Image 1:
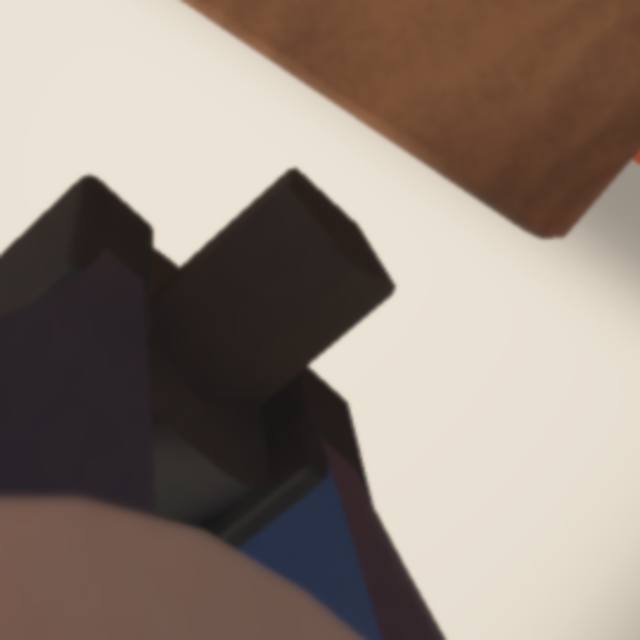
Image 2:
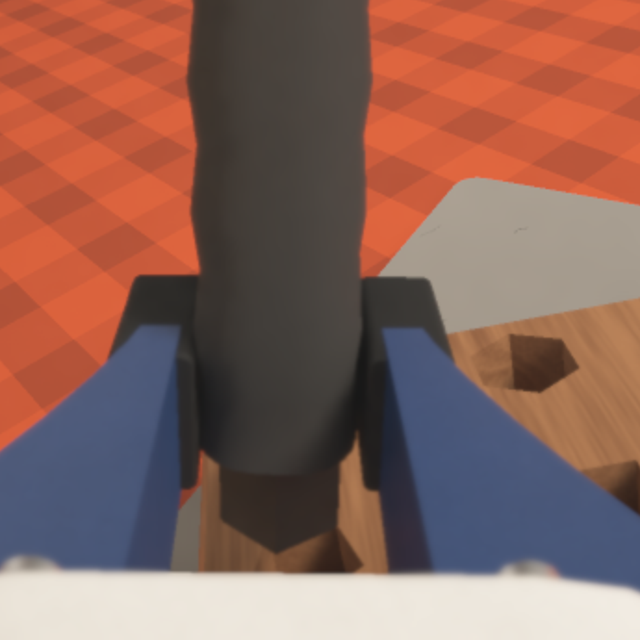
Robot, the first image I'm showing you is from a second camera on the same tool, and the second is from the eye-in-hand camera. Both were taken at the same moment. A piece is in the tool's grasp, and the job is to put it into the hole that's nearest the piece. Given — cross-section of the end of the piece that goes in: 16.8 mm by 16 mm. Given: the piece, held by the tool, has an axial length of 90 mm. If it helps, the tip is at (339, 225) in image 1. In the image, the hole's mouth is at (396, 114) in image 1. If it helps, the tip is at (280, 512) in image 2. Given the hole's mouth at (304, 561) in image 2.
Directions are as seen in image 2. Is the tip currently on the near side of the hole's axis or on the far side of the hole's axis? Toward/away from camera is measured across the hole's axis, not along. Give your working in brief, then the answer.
Image 2: tip at (280, 512), hole at (304, 561)
Image 1: tip at (339, 225), hole at (396, 114)
Let g be the gap along the axis, d the offset away from image 2's camera, and s the offset to the right in image 2
s ≈ -1.9 mm
In image 2 it looks 7.2 mm out along the axis: 0.73 g + 0.68 d + 0.01 s = 7.2
In image 1 it looks 12.2 mm out along the axis: 0.99 g - 0.15 d + 0.03 s = 12.2
Solving: g = 12.0 mm, d = -2.3 mm
Final answer: near side

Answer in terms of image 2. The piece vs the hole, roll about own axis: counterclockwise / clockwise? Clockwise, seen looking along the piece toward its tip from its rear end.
clockwise

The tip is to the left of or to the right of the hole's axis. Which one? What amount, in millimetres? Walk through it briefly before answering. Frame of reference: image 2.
Tip at (280, 512), hole at (304, 561)
Gap along the axis ≈ 12.0 mm
Pushed straight in, it lands at (294, 575)
Its miss has a component of 12.5 px left
Scale that way ≈ 6.66 px/mm
Offset = 12.5 / 6.66 = 1.9 mm
Final answer: left, 1.9 mm
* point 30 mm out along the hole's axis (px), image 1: (223, 338)
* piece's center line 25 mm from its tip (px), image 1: (163, 378)
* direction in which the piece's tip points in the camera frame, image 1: [0.70, -0.66, -0.27]
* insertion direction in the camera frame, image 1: [0.56, -0.78, -0.30]
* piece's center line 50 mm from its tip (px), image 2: (283, 191)
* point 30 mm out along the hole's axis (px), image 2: (267, 398)
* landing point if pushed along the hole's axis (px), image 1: (413, 131)
